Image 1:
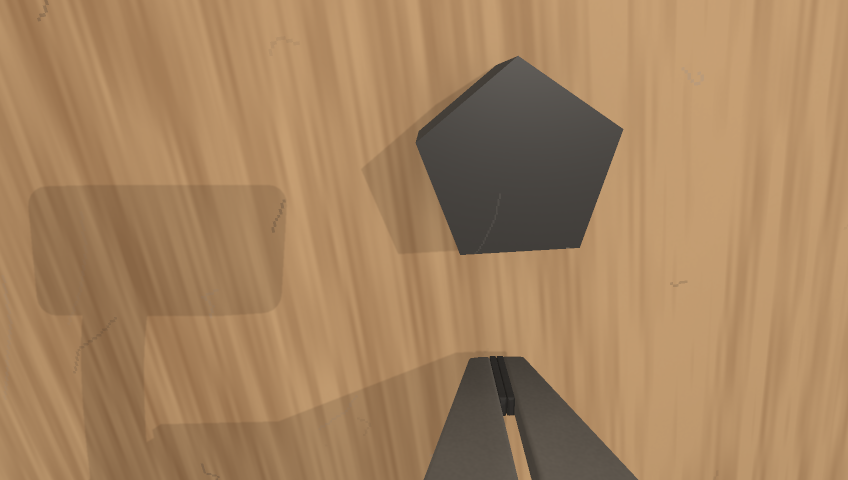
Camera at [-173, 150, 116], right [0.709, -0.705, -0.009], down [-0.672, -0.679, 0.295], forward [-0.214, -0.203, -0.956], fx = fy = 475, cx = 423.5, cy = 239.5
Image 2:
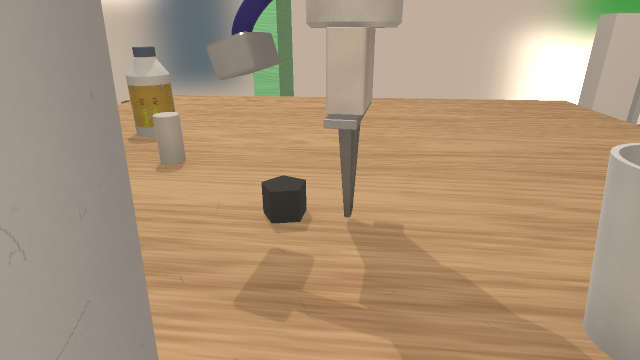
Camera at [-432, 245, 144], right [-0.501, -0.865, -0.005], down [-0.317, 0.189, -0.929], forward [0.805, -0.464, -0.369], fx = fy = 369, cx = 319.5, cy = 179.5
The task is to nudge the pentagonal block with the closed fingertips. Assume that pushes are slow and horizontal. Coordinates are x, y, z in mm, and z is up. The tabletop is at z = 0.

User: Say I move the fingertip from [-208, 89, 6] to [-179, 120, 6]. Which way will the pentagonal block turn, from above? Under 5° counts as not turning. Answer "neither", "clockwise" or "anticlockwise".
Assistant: neither
